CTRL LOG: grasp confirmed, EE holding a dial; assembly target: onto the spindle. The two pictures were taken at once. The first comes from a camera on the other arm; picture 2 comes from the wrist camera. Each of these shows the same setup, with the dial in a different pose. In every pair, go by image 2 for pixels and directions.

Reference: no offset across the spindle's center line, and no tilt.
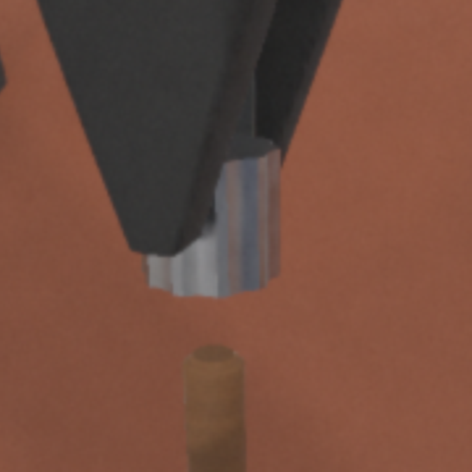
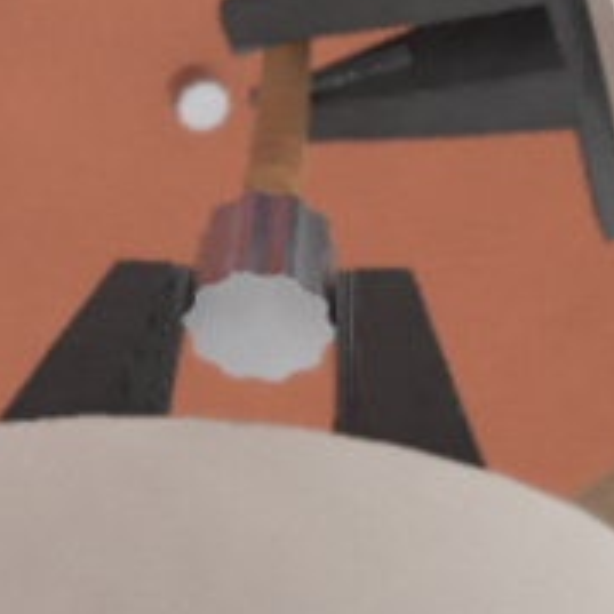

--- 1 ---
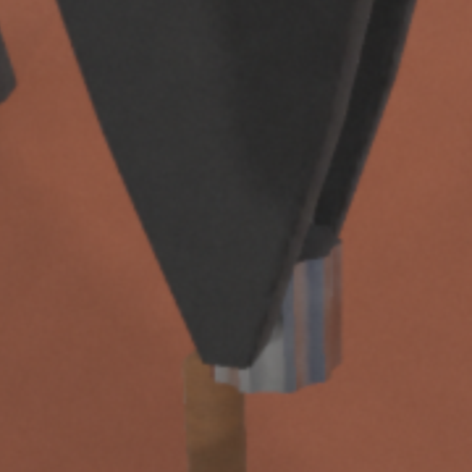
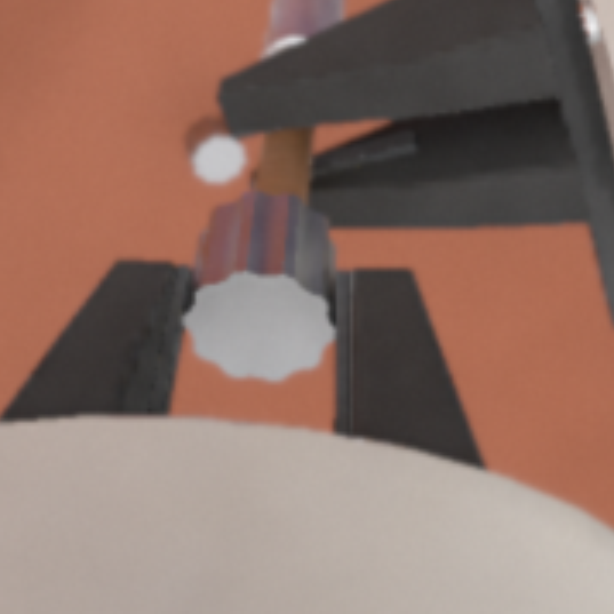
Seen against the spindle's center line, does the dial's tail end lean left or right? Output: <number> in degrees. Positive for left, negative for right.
-2
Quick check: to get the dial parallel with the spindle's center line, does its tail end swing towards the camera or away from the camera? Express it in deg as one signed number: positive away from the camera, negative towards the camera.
-1
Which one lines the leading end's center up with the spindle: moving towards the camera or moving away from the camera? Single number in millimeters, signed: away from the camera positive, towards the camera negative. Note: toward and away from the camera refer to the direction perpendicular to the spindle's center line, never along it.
8
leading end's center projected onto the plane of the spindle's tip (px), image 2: (268, 242)
